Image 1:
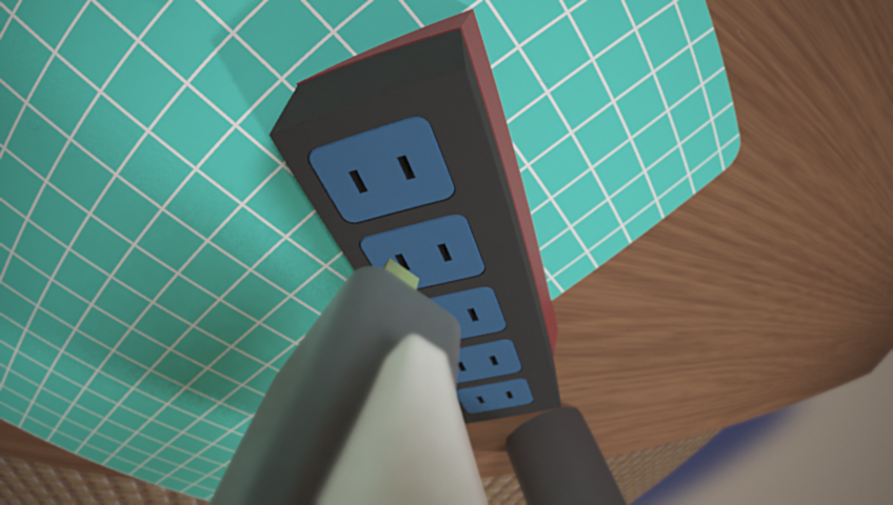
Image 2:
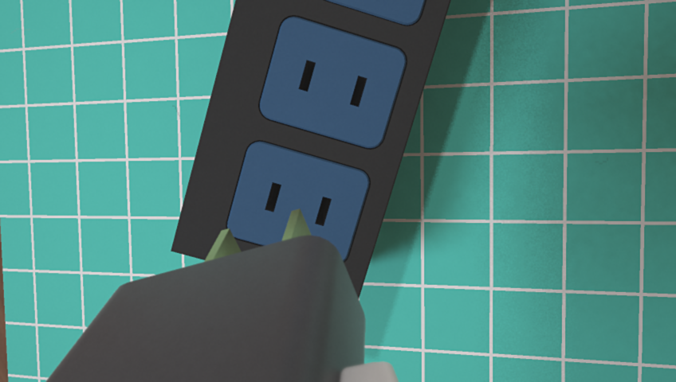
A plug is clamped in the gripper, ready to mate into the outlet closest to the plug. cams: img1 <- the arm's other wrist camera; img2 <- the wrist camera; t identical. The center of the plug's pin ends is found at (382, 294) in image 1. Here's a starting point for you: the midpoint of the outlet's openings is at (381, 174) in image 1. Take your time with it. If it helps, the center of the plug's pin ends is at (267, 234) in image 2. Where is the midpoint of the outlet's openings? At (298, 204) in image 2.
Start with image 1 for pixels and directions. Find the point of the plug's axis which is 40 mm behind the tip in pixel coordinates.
(318, 473)

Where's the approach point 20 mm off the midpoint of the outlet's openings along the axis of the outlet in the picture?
(373, 230)

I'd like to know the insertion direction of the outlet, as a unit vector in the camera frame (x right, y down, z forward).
[-0.01, -0.71, 0.71]

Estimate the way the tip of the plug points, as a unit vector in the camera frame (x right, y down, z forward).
[0.07, -0.44, 0.90]

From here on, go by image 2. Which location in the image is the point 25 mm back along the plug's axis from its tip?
(227, 340)

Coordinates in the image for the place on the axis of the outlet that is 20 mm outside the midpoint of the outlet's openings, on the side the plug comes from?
(294, 219)

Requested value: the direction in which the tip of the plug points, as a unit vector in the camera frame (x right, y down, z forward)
[0.07, -0.44, 0.90]

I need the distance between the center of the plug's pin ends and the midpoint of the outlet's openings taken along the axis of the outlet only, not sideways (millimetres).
38 mm

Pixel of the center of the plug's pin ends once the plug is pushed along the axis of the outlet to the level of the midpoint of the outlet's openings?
(283, 200)

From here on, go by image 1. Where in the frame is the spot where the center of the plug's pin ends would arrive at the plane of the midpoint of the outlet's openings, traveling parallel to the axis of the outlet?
(396, 170)

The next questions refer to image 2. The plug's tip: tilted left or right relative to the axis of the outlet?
right

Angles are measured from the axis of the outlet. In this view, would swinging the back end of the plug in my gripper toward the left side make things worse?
Yes

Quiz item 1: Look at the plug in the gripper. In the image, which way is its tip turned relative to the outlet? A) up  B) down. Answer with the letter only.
A

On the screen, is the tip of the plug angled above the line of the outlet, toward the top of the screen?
Yes

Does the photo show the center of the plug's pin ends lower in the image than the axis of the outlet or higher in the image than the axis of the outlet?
higher

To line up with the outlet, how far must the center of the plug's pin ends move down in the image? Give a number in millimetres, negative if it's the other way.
1

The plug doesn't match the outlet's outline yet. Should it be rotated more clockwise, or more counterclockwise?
It should be rotated more clockwise.

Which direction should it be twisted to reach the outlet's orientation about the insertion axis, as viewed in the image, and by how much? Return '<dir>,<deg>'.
clockwise,35
